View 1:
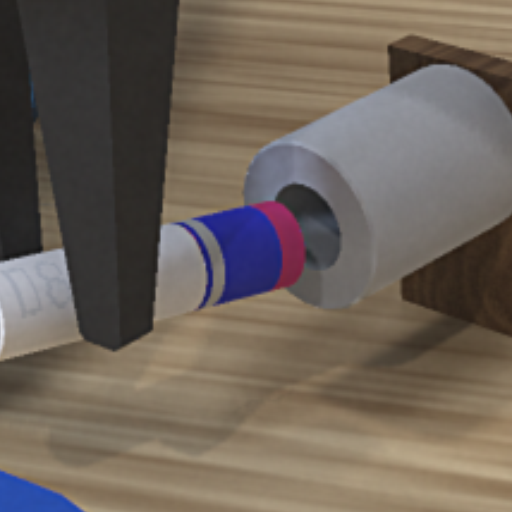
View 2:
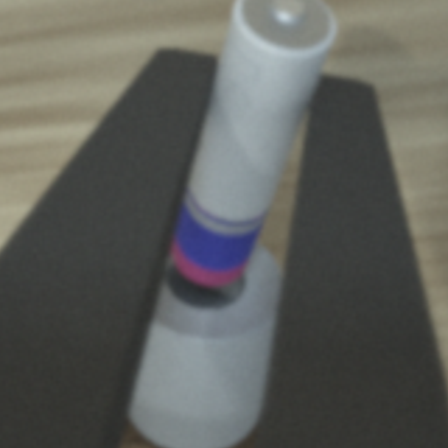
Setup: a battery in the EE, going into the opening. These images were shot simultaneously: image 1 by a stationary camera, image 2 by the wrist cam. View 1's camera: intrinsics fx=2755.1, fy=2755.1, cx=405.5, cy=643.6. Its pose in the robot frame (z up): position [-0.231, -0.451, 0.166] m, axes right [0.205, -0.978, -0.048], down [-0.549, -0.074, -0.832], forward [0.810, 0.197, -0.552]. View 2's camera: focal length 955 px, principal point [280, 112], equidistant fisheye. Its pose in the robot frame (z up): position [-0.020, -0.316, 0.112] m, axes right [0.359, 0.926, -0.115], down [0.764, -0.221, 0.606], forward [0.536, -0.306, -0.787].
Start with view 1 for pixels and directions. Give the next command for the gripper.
Tilt the battery's tail end 11 deg down in the image, pivoting on its tip. Then slide it straight in.
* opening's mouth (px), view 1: [306, 227]
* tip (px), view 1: [279, 243]
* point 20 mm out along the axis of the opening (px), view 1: [191, 288]
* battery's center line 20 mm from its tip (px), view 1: [146, 275]
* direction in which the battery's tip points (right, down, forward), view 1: [0.74, -0.28, 0.62]
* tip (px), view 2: [210, 253]
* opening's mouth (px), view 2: [206, 278]
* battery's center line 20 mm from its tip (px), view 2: [239, 162]
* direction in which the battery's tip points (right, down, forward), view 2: [-0.23, 0.65, 0.72]
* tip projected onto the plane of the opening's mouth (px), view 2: [207, 277]
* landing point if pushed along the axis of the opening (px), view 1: [306, 229]
